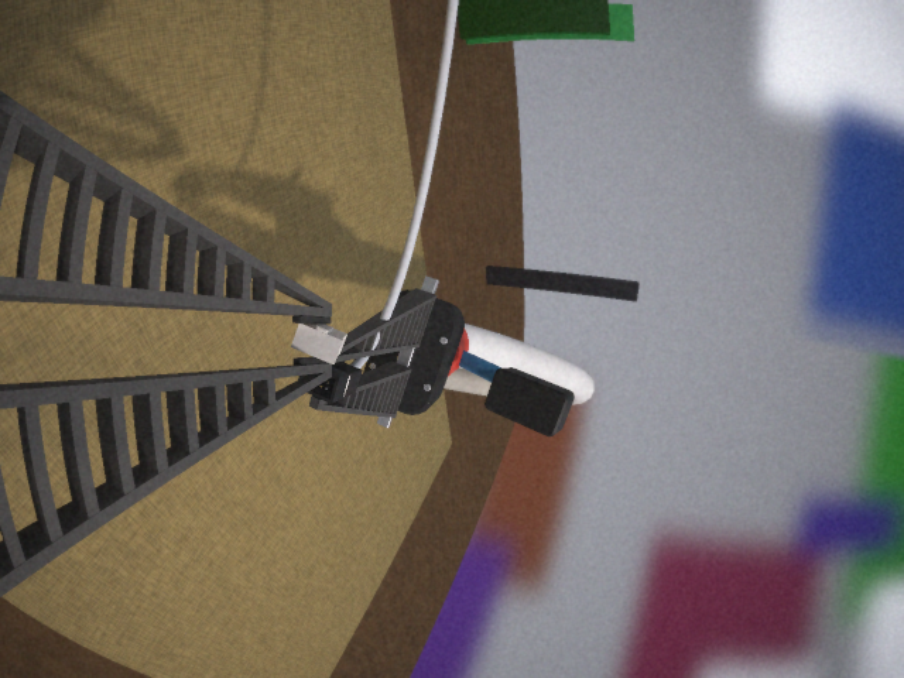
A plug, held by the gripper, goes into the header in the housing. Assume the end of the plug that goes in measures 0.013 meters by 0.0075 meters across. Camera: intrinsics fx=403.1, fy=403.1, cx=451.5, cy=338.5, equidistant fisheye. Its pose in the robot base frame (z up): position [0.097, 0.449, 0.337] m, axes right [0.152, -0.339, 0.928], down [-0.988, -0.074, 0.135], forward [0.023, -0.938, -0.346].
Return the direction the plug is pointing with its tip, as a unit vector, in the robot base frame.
[0.11, -0.86, -0.49]
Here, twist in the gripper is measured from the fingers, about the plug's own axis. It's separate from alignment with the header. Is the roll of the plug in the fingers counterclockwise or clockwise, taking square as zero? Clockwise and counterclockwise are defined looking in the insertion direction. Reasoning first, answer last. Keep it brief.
Across its tip, its midline runs from (310, 330) to (344, 343)
Square in the fingers, that would run from (309, 336) to (345, 336)
So it's rolled about 22° clockwise
Answer: clockwise
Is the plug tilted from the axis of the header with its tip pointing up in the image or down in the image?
up
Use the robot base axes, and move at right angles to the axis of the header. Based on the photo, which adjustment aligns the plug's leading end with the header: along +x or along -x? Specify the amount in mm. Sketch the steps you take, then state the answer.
Move down in the image ≈ 15.6 mm, along [-0.94, -0.15, 0.31]
Move farther from the camera ≈ 10.0 mm, along [-0.34, 0.16, -0.93]
x: 15.6 × -0.94 + 10.0 × -0.34 = -18.1 mm
Answer: -x, 18.1 mm
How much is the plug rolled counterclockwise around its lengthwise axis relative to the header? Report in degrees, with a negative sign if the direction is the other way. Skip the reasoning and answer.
-3
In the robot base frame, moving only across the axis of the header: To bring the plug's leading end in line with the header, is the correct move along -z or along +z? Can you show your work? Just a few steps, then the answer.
Move down in the image ≈ 15.6 mm, along [-0.94, -0.15, 0.31]
Move farther from the camera ≈ 10.0 mm, along [-0.34, 0.16, -0.93]
z: 15.6 × 0.31 + 10.0 × -0.93 = -4.5 mm
Answer: -z
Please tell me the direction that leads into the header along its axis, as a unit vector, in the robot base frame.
[0.09, -0.98, -0.20]
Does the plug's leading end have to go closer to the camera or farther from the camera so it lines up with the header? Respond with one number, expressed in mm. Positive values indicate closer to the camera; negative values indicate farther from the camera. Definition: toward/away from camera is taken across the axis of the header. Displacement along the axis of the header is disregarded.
-10.0
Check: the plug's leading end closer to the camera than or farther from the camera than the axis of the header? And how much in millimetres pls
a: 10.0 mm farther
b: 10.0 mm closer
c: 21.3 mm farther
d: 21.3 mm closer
b
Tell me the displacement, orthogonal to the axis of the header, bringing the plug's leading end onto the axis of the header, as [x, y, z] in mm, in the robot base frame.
[-17.9, -0.8, -4.4]
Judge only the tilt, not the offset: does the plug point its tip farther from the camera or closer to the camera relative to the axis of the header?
farther
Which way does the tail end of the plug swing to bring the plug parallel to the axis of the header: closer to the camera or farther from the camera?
farther
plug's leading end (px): (327, 336)
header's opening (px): (317, 382)
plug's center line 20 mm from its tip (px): (316, 343)
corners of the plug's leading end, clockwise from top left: (314, 320), (347, 333), (340, 353), (307, 339)
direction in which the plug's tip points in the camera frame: [-0.15, -0.11, 0.98]
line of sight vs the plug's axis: 11°
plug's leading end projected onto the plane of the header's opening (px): (331, 336)
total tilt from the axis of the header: 18°
